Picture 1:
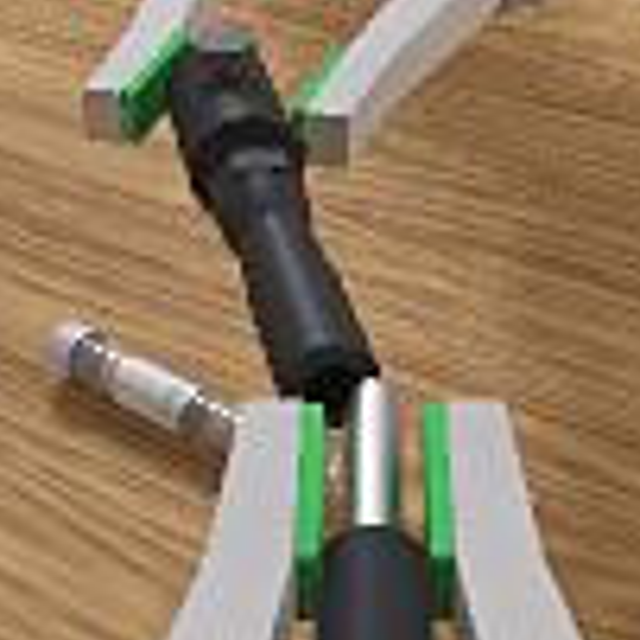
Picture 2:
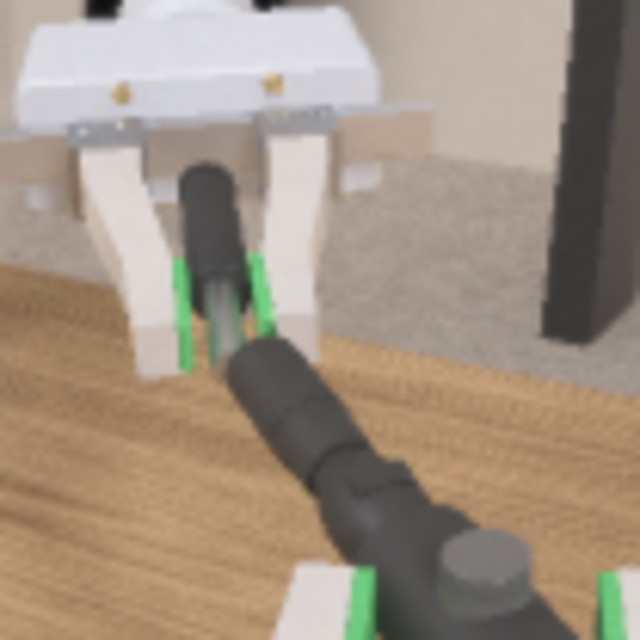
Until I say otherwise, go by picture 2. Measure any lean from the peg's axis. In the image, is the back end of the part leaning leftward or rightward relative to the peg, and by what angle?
Rightward, 14°
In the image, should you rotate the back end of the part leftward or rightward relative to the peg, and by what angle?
Leftward, 14°
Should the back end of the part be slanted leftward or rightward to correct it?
It should be slanted leftward.
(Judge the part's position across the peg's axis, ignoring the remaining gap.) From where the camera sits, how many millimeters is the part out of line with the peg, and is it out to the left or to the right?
5.1 mm, to the right
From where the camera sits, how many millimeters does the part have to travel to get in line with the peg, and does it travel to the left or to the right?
5.1 mm, to the left
